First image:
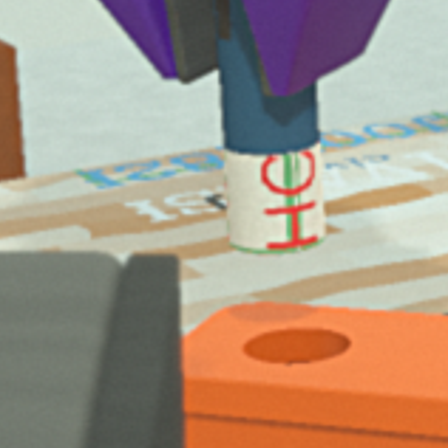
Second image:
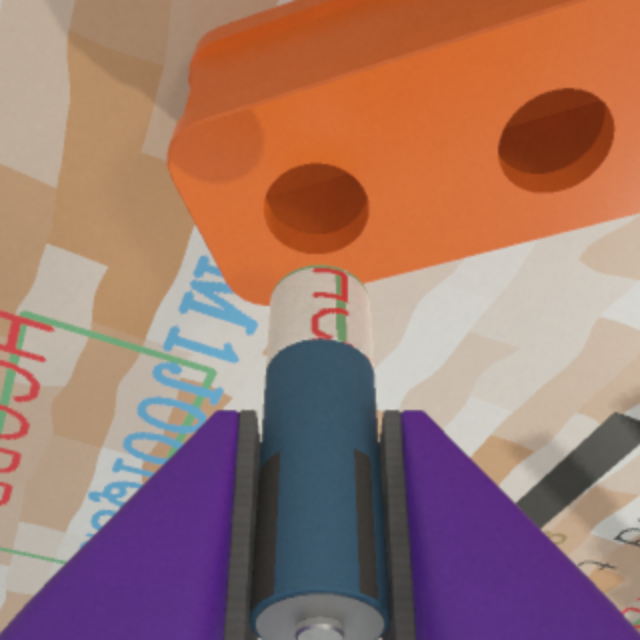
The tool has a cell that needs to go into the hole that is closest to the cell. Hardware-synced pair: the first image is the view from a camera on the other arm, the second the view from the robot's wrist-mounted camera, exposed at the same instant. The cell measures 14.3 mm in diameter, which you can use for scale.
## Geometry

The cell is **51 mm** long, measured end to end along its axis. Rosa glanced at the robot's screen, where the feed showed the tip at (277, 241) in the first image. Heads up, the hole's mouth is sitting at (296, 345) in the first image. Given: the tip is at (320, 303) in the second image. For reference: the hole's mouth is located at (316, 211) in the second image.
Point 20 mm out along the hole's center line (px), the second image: (316, 293)
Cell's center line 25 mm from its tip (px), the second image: (320, 436)
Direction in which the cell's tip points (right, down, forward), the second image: [0.00, -0.73, 0.68]
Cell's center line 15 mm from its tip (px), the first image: (271, 144)
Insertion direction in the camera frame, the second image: [0.00, -0.73, 0.68]
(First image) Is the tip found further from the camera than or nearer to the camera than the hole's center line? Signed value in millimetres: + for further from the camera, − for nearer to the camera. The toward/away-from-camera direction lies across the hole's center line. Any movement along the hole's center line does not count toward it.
-3.3
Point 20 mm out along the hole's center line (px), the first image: (290, 219)
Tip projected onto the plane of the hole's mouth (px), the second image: (320, 231)
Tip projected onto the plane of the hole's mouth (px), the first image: (283, 353)
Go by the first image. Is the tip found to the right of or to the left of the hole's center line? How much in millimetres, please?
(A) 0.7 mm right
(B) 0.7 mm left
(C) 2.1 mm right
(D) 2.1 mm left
D
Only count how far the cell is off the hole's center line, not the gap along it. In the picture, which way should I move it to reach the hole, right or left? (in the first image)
right
